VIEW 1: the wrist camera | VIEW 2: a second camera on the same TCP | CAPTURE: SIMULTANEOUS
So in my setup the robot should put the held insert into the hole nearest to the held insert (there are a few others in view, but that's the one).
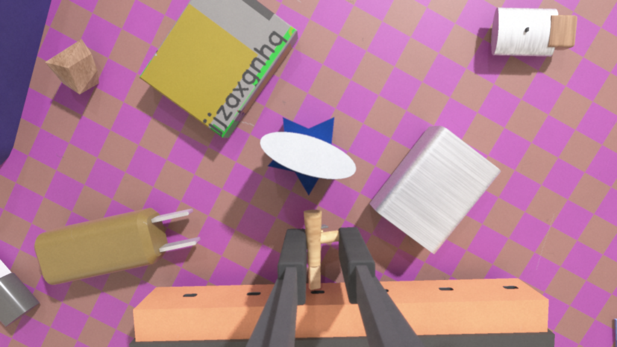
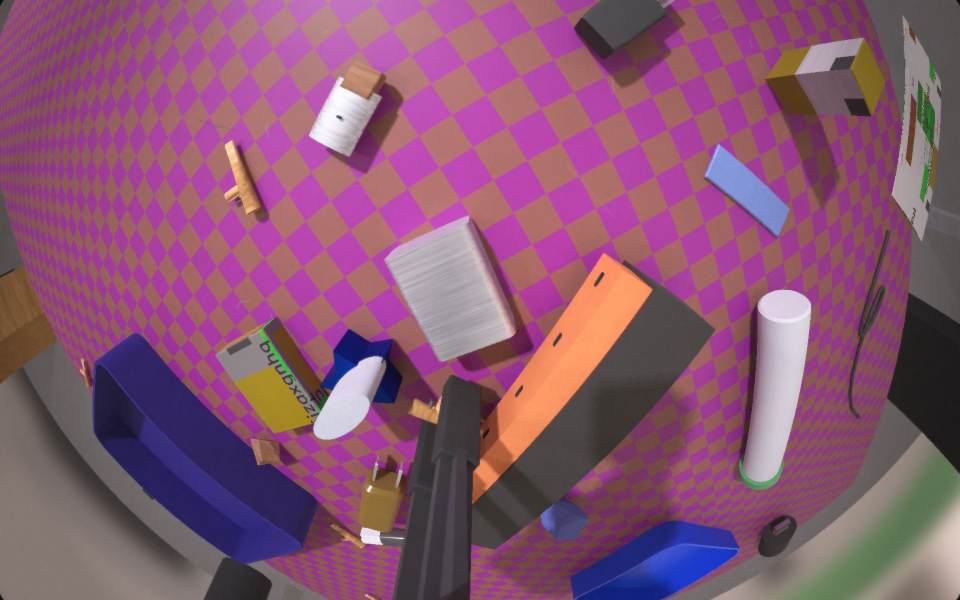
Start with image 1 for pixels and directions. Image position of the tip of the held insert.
[314, 287]
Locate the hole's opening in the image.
[317, 292]
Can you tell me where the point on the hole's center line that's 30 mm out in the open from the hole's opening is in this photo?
[315, 219]
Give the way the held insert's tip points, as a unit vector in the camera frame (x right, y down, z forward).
[0.03, 0.99, 0.11]
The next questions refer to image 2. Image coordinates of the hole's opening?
[486, 433]
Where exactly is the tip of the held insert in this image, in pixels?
[480, 434]
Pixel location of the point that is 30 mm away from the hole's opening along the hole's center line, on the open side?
[420, 406]
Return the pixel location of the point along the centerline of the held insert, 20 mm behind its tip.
[437, 416]
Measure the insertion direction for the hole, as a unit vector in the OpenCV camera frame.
[0.88, 0.45, 0.18]
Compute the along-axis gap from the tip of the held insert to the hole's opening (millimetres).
2.1 mm
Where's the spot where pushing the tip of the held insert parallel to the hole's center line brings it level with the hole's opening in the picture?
[484, 436]
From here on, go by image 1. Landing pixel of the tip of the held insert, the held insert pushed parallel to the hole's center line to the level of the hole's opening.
[315, 292]
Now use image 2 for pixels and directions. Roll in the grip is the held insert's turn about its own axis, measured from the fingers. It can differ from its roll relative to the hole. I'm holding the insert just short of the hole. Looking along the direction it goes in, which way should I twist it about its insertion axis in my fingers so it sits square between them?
Clockwise
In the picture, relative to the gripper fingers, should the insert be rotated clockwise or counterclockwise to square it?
It should be rotated clockwise.
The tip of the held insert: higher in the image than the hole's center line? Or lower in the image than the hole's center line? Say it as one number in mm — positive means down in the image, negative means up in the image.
1.2
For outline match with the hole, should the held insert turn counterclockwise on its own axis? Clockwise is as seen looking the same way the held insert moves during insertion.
no
